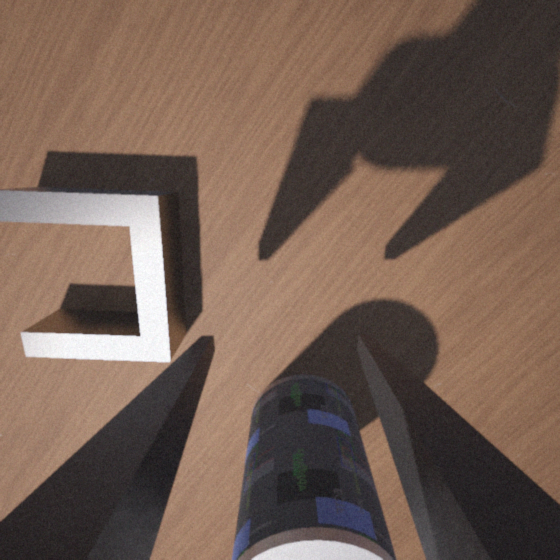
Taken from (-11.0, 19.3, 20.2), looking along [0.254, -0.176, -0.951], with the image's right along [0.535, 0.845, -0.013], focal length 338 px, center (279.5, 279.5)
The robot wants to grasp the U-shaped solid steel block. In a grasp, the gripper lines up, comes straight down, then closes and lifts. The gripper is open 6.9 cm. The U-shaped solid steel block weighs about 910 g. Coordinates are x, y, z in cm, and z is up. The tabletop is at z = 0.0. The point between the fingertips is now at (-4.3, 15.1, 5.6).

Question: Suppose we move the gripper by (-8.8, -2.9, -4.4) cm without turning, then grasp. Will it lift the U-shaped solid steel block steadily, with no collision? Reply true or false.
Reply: false
